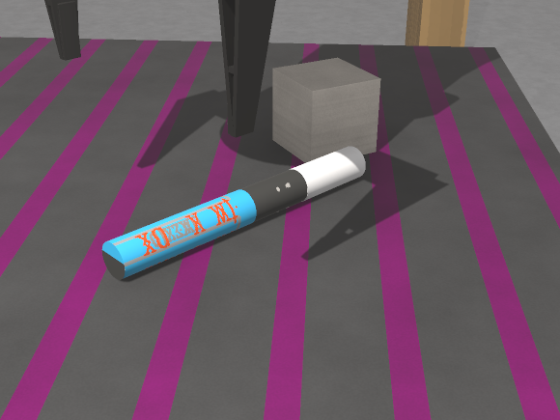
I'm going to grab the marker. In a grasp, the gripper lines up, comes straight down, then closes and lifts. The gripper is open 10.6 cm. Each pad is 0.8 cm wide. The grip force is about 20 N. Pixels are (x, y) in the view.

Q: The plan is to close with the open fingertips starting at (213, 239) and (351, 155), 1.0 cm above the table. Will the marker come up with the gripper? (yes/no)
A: no
